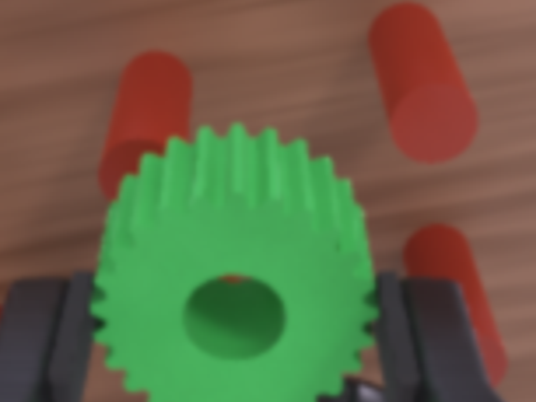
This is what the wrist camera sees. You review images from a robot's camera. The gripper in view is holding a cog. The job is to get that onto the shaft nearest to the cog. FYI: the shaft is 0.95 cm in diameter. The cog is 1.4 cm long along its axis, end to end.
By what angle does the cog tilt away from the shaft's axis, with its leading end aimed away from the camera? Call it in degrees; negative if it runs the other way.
-1
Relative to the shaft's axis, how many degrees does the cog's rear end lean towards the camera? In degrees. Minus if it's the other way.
-1
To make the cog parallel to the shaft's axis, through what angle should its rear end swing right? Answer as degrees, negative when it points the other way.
0
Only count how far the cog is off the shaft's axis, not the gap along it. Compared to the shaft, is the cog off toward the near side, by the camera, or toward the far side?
Toward the far side, 1.9 mm.
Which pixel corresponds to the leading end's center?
(235, 241)
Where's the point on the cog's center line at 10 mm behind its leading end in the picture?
(234, 293)
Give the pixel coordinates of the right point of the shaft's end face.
(183, 181)
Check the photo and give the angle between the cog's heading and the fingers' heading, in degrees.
2°
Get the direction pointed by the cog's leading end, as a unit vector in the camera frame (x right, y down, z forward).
[0.00, -0.50, 0.87]
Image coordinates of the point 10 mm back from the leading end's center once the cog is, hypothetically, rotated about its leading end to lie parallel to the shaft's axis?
(234, 291)
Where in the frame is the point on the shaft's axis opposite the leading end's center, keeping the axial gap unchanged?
(134, 216)
